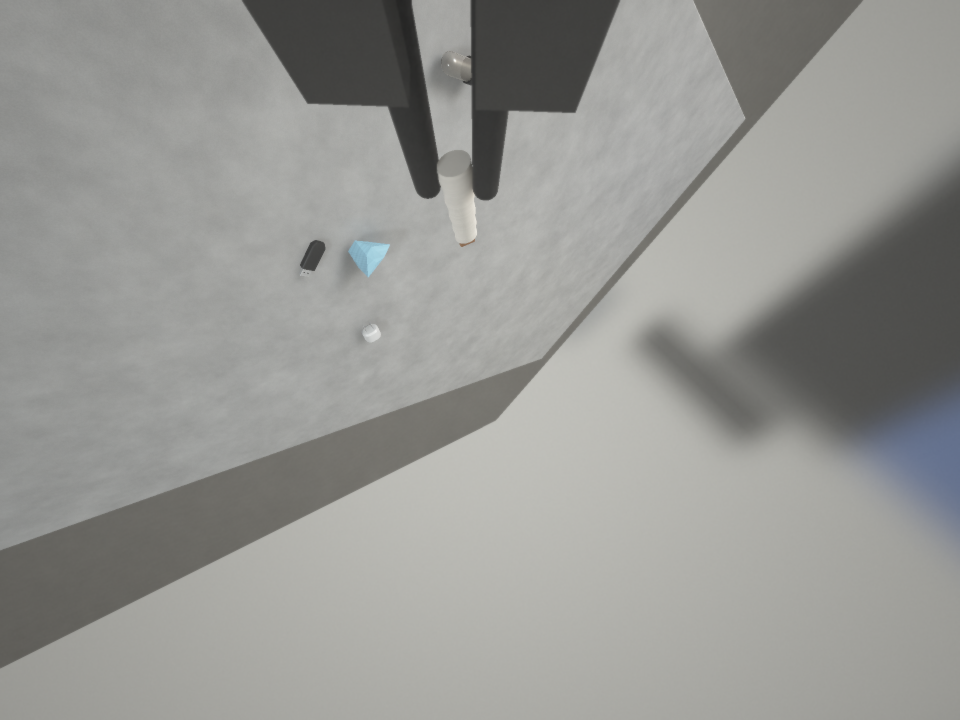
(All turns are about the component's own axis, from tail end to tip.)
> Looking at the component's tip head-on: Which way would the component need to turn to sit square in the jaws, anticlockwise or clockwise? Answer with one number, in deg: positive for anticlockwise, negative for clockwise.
24

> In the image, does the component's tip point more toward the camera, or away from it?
Away

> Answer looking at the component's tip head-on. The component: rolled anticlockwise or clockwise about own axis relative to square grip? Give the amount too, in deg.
Clockwise, 24°
